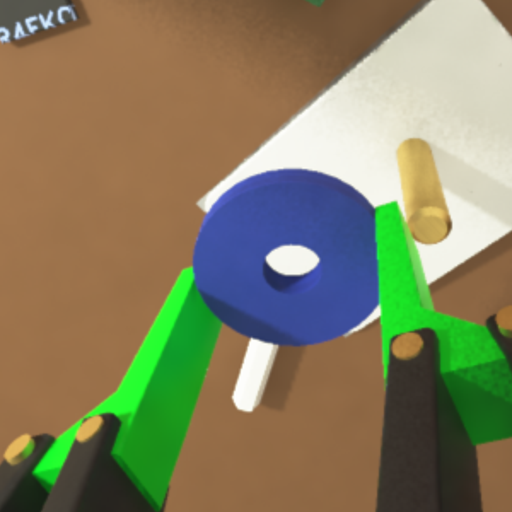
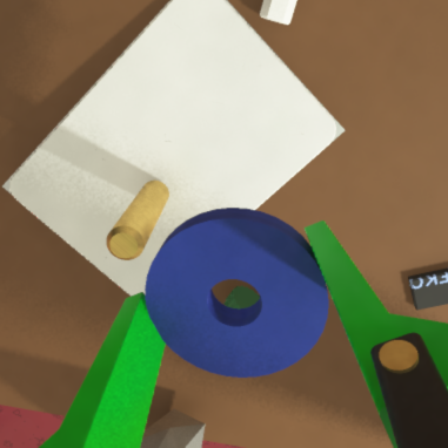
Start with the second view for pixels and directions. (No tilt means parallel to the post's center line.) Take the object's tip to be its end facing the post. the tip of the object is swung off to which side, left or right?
right
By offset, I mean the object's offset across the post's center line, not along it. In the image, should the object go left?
Yes
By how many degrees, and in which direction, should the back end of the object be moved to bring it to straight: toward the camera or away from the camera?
1.7°, toward the camera
